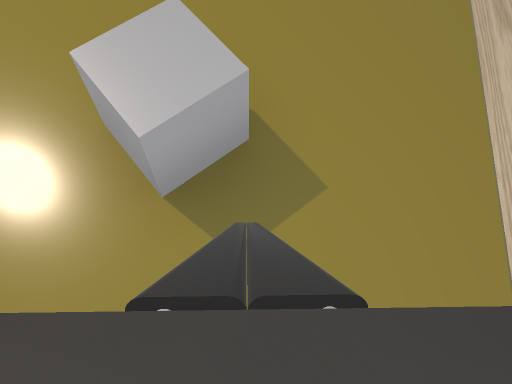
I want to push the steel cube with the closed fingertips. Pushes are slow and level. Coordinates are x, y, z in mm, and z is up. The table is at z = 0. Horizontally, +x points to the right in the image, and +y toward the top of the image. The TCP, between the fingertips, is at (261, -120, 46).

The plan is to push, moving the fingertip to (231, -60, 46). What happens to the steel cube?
It slides along with almost no turn.

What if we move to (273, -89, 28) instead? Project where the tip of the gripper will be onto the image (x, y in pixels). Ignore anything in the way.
(277, 175)

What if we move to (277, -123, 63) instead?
(298, 220)
